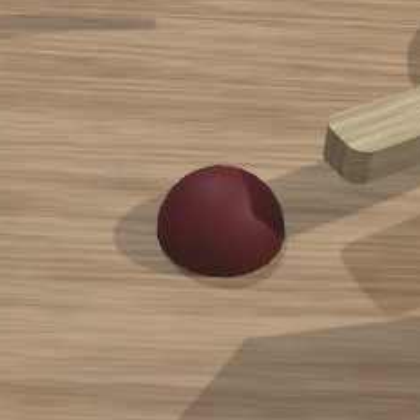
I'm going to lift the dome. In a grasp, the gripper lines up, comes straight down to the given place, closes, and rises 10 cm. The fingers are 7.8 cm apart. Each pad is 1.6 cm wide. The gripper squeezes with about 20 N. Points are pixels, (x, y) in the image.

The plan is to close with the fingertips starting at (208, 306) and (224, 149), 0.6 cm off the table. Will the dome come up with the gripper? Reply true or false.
true
